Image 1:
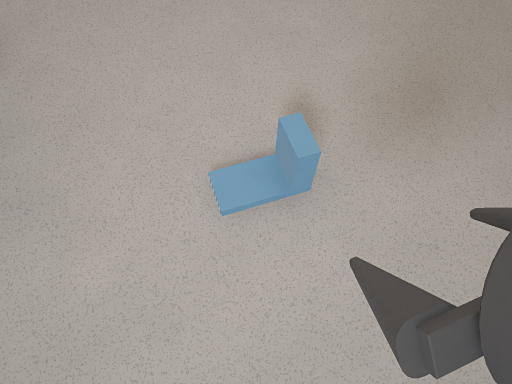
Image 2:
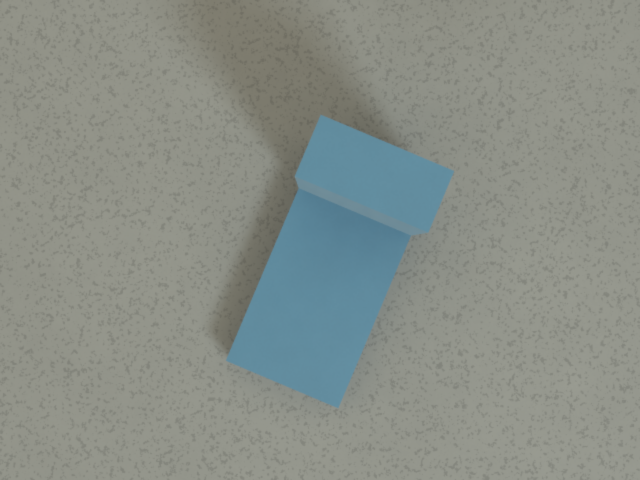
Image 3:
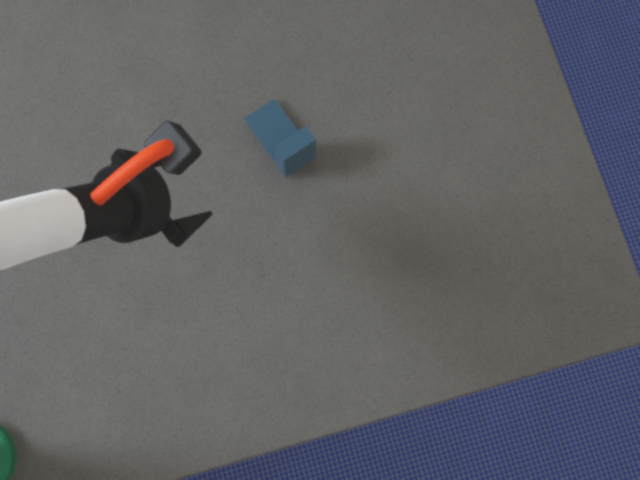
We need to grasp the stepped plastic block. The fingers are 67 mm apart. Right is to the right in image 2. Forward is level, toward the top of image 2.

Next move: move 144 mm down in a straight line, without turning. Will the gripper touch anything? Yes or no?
Yes
